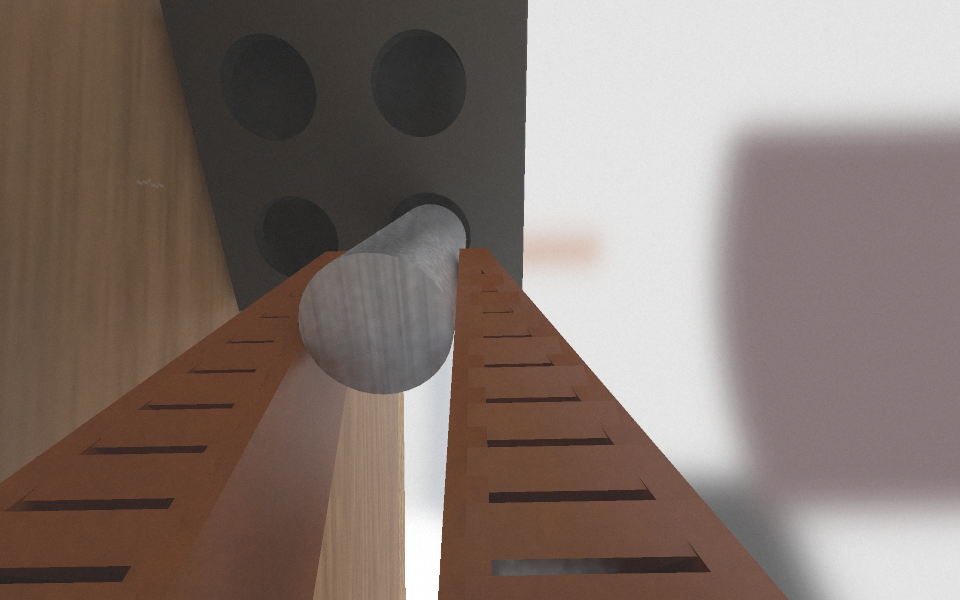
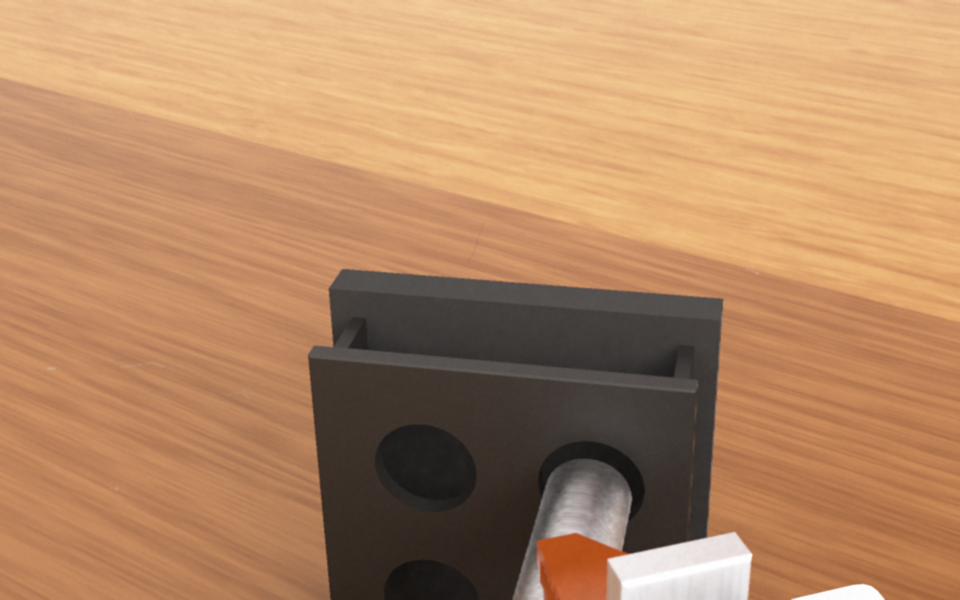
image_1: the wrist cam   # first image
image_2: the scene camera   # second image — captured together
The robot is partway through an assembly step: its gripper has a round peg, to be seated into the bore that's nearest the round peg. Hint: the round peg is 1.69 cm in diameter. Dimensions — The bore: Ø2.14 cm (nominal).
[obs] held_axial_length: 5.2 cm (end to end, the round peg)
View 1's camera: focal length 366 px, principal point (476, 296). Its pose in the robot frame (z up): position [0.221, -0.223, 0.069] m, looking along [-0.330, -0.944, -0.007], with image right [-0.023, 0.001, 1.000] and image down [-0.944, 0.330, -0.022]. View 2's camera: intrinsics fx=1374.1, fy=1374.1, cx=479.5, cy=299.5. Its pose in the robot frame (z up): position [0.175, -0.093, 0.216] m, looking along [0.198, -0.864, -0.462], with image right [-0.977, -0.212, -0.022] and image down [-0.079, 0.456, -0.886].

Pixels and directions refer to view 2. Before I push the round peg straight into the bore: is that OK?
Yes. It's lined up and straight, so guide it straight in.
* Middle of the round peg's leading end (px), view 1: (431, 239)
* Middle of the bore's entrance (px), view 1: (428, 236)
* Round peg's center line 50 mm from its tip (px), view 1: (381, 321)
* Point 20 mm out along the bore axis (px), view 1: (416, 253)
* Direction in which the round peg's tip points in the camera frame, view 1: [0.00, -0.33, 0.94]
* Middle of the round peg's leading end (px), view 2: (588, 495)
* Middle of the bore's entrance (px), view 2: (591, 486)
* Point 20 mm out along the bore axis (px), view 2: (575, 548)
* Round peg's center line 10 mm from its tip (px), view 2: (580, 525)
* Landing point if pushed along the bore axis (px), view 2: (591, 481)
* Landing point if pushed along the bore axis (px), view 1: (433, 236)

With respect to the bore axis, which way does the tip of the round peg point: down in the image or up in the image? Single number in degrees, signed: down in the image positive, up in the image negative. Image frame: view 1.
0

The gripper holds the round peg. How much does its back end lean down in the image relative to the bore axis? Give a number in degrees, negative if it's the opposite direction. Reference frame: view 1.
0

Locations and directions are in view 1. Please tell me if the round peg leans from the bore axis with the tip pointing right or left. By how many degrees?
0 degrees
